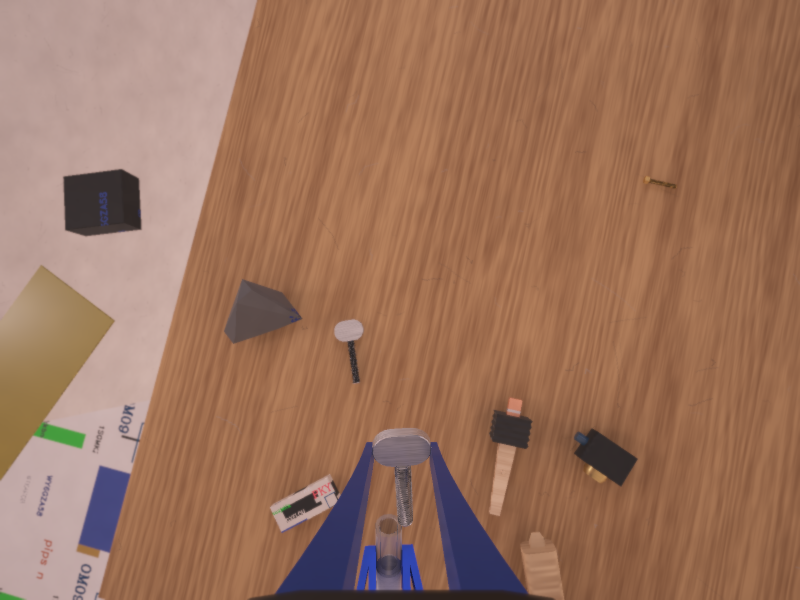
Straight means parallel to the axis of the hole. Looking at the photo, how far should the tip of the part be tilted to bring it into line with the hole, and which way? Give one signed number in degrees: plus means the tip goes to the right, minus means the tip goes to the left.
-3°
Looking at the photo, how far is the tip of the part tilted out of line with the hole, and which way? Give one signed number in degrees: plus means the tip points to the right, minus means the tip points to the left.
3°
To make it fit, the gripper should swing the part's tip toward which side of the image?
Left
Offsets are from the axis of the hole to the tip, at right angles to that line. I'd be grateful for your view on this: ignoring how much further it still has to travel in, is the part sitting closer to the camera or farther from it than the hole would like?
farther
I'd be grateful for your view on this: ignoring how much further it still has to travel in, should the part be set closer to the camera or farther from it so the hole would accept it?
closer
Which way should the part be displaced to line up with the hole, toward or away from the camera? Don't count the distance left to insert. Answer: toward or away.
toward
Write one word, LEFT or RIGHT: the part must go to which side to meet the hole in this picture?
LEFT
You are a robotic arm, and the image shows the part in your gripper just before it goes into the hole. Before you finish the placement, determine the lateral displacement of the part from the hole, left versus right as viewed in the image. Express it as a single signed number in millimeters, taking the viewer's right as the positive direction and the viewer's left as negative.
+6.2 mm
